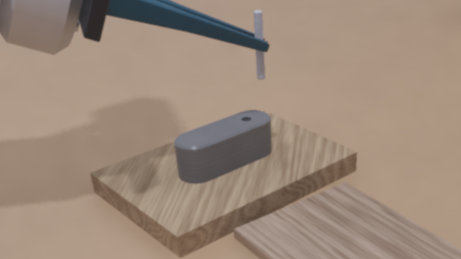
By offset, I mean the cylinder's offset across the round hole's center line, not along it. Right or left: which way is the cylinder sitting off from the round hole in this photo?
right
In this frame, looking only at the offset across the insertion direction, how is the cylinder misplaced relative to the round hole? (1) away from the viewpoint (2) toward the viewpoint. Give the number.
1
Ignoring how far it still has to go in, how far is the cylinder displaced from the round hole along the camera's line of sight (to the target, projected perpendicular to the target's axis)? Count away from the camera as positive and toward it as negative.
+3.2 mm
